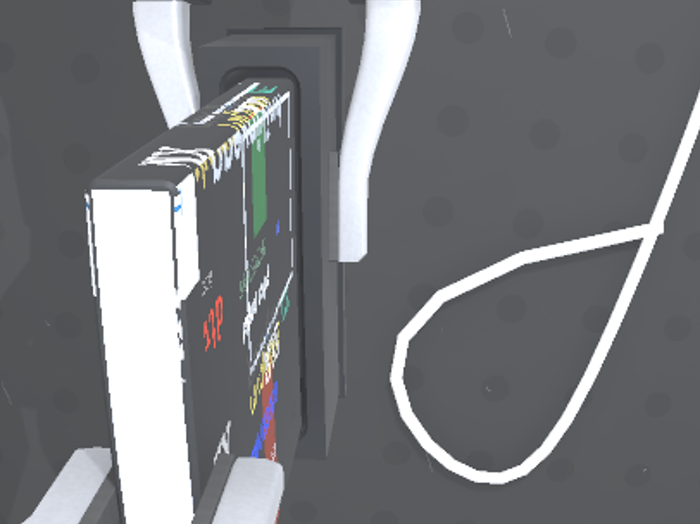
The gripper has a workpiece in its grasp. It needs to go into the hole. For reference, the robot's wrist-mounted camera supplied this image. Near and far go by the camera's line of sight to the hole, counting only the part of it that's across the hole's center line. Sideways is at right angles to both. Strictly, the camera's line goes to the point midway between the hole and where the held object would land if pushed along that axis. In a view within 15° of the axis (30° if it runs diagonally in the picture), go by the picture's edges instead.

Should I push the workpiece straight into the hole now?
Yes. It's lined up and straight, so slide it straight in.
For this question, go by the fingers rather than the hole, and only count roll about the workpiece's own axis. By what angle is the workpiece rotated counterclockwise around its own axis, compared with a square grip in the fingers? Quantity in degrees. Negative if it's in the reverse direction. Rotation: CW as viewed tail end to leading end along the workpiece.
0
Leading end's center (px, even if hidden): (271, 263)
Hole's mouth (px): (263, 266)
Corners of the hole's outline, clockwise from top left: (222, 70), (296, 70), (304, 441), (237, 438)
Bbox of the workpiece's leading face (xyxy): [244, 79, 299, 428]
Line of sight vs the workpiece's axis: 20 deg
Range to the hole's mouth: 19.9 cm
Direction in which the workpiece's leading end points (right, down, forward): [0.02, -0.19, 0.98]
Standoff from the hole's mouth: 0.2 mm
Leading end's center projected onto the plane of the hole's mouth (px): (272, 263)
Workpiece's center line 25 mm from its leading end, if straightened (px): (251, 305)
